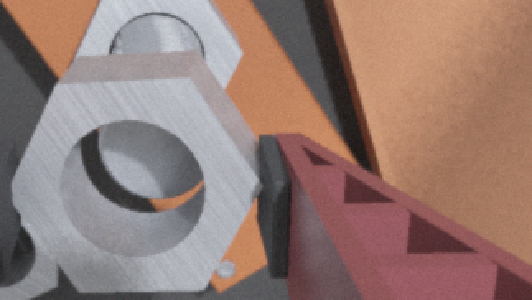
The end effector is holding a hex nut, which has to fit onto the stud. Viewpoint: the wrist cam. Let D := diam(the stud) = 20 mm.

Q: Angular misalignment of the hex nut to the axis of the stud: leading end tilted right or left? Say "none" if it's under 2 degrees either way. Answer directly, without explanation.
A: Right
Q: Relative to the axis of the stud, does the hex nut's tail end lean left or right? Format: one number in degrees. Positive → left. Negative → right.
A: 6.2
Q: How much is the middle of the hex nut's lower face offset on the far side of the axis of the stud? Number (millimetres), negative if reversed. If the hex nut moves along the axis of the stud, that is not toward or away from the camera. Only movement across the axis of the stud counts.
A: -0.4
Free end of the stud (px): (158, 146)
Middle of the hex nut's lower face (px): (145, 152)
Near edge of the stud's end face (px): (158, 92)
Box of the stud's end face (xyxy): [103, 92, 214, 197]
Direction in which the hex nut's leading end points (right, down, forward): [0.12, -0.35, 0.93]
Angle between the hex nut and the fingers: 6.3 degrees
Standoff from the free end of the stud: 3.7 mm
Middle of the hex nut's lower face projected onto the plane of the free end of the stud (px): (145, 144)
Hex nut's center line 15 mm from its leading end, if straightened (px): (145, 187)
